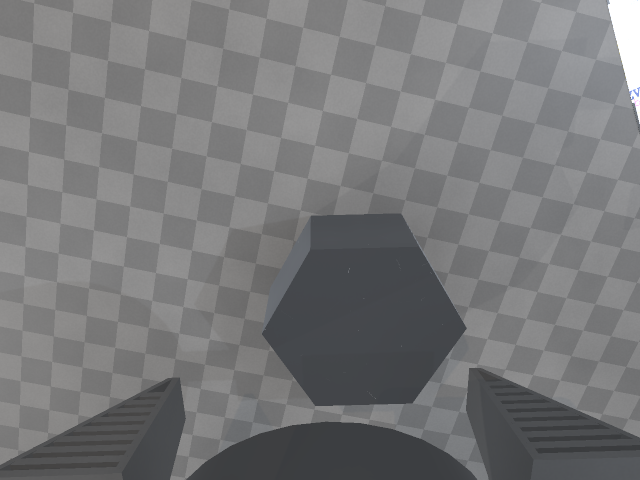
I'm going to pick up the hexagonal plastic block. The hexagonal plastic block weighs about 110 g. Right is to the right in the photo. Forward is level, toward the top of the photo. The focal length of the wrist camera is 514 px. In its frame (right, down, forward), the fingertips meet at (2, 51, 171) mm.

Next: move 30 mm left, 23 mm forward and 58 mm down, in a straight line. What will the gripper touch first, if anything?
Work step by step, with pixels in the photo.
Path of the gripper's tip: (325, 393) to (251, 262)
Height above the table: 53 mm to -5 mm
After 19 mm, a finger hits the hexagonal plastic block at (434, 327).
Answer: The hexagonal plastic block
